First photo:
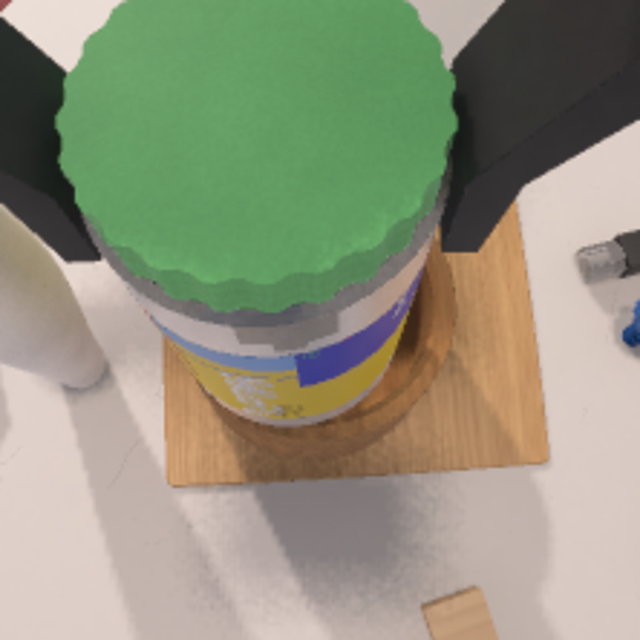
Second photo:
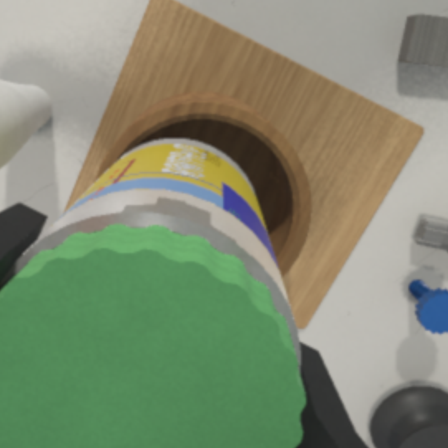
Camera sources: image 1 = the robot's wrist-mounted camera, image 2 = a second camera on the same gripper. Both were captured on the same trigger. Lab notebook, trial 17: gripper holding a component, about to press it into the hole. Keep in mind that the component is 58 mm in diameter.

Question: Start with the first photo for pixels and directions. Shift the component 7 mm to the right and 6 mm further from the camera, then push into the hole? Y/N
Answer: No. Swing the component's rear end 2° to the right, pivoting on its leading end. Then make that move, and guide it straight in.
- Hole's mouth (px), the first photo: (315, 298)
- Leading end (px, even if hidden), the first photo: (289, 319)
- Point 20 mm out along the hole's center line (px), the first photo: (316, 273)
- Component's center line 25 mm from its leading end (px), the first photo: (284, 289)
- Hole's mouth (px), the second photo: (201, 213)
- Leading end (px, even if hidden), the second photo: (176, 221)
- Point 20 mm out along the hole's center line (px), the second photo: (202, 231)
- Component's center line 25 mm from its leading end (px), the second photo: (170, 243)
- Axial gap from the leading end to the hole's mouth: 1 mm
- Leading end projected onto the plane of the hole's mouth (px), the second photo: (176, 220)
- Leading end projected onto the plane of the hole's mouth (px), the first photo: (289, 320)
